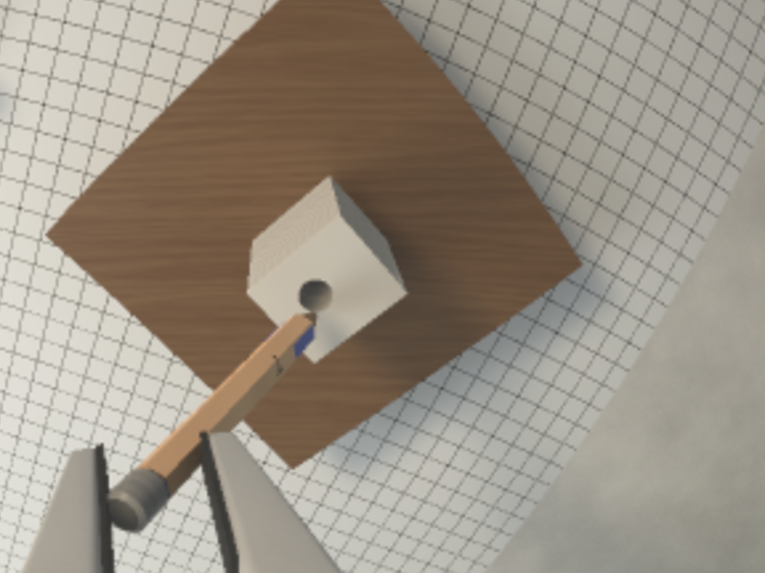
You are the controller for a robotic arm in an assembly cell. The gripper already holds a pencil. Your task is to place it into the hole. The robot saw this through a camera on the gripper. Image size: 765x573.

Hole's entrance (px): x=315, y=296
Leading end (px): x=316, y=312
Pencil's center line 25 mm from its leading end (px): x=282, y=347
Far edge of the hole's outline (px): x=317, y=312
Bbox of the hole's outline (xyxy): [298, 279, 333, 312]
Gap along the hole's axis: 1.3 mm
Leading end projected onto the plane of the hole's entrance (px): x=316, y=310
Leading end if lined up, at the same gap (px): x=316, y=297
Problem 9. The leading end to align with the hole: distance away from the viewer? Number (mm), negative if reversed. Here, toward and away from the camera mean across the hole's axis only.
-4.3
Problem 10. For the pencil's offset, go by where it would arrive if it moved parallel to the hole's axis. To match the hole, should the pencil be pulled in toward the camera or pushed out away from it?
Pulled in
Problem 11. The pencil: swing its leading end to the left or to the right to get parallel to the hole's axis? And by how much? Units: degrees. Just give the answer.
22 degrees left
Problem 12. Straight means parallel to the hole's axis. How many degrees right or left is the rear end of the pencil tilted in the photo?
22° left.
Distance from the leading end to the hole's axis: 4.3 mm
